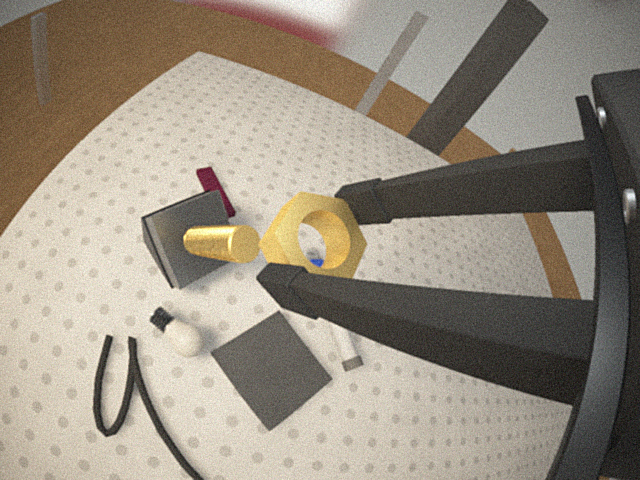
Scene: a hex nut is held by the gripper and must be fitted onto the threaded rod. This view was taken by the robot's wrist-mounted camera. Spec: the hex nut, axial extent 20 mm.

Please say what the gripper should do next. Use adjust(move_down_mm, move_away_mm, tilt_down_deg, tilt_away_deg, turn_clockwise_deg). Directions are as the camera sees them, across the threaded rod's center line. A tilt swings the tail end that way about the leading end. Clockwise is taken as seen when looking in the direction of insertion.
adjust(0.0, 0.0, 13, 17, 0)
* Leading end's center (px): (303, 248)
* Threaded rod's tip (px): (245, 244)
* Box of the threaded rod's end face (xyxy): [230, 226, 260, 262]
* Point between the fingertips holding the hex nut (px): (315, 242)
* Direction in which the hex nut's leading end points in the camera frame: [-0.47, 0.22, 0.85]
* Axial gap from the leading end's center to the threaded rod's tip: 51.4 mm
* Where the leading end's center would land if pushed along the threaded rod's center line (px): (245, 244)
